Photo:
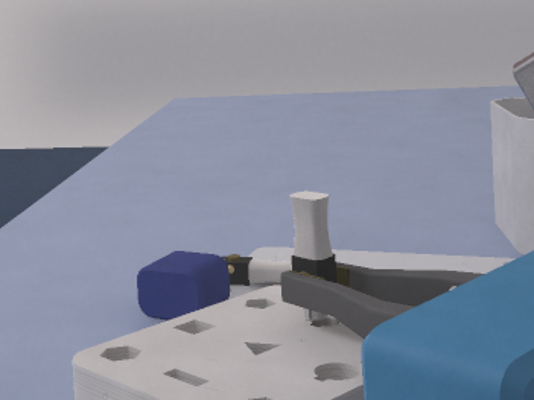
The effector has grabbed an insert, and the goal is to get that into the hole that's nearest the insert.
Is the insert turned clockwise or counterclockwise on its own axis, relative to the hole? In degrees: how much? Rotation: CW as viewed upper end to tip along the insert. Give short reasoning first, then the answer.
Across its tip, its midline runs from (308, 313) to (326, 318)
Matched to the hole, that would run from (308, 313) to (326, 318)
So it's rolled about 0°
Final answer: 0°
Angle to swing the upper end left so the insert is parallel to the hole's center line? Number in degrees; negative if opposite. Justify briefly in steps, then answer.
Tip at (317, 315)
50 mm back along its center line: (309, 196)
If it were straight, that would be at (311, 195)
The difference has a component of 1.8 px left
At about 2.49 px/mm, that's 1.8 / 2.49 = 0.7 mm
Its upper end leans asin(0.7 / 50) = 1° that way, so its tip points right
Final answer: -1
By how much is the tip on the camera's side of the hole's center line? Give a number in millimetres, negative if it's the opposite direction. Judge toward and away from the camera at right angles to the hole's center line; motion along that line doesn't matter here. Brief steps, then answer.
Tip at (317, 315), hole at (325, 321)
Gap along the axis ≈ 2.5 mm
Pushed straight in, it lands at (317, 321)
Its miss has a component of 0.6 px towards the camera
Scale that way ≈ 0.81 px/mm
Offset = 0.6 / 0.81 = 0.7 mm
Final answer: 0.7
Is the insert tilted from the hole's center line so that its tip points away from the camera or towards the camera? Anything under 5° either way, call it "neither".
neither
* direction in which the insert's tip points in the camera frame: [0.08, 0.99, 0.07]
